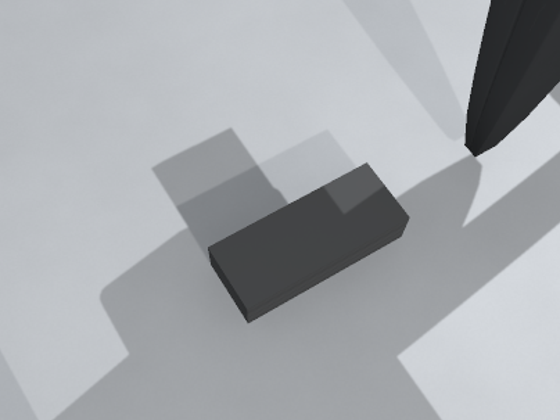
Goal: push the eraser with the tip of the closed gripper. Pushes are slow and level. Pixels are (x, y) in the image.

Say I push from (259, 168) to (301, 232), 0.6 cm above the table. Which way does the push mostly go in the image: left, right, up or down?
down

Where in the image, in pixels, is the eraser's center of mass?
(308, 241)

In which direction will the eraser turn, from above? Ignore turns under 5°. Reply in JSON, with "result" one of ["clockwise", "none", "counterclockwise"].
{"result": "none"}
